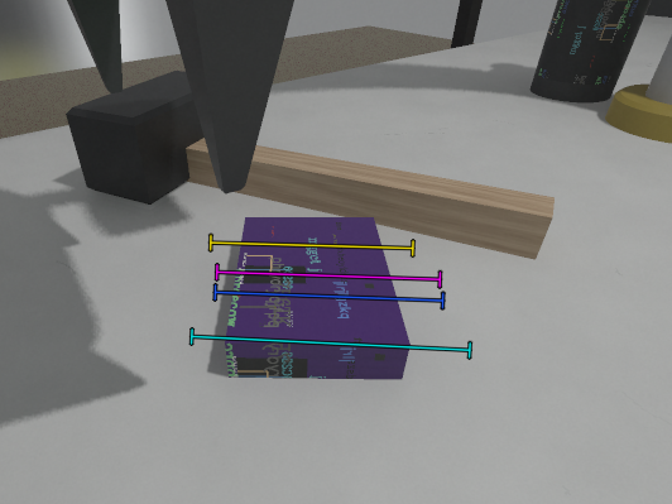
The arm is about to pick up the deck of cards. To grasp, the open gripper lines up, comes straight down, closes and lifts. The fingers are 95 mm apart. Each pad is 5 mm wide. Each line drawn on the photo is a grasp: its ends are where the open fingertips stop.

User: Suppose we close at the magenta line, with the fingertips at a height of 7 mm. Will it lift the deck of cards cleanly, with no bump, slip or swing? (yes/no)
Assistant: yes
